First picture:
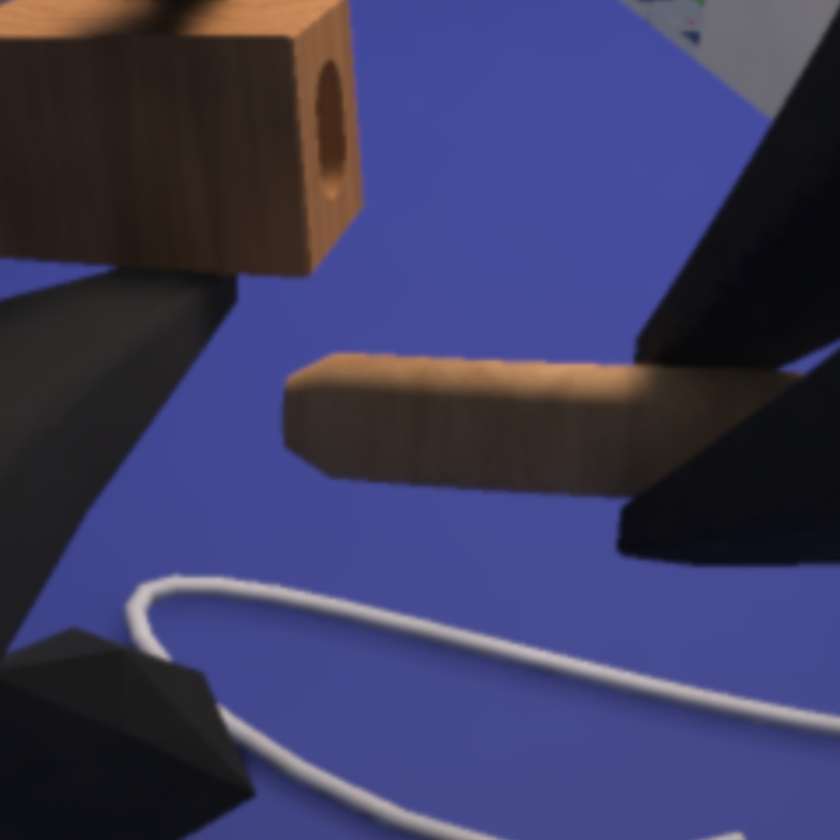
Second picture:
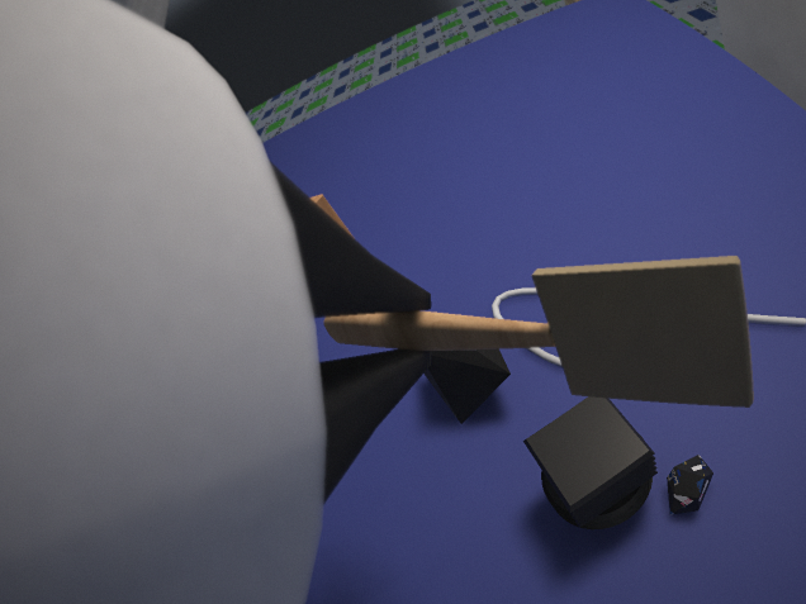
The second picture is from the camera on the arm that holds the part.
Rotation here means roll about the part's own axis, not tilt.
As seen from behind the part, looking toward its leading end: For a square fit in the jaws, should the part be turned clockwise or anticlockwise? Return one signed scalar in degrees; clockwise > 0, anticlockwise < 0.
31.9

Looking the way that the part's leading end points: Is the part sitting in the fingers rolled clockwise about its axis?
No
